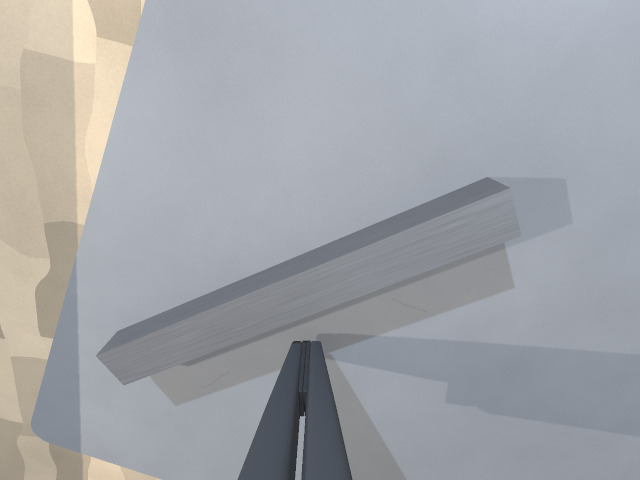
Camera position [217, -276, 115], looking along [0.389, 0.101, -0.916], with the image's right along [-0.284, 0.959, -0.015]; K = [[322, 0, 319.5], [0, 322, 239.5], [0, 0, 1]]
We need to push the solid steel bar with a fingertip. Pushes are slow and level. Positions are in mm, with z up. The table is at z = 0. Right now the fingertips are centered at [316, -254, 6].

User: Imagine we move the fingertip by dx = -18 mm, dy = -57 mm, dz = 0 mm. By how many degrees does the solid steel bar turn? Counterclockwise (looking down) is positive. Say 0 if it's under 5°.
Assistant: -22

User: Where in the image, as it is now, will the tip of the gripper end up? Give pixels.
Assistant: [181, 284]

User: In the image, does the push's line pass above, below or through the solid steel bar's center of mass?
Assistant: Below it

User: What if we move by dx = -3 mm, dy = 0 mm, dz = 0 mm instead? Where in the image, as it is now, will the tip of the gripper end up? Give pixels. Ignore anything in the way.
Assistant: [309, 346]
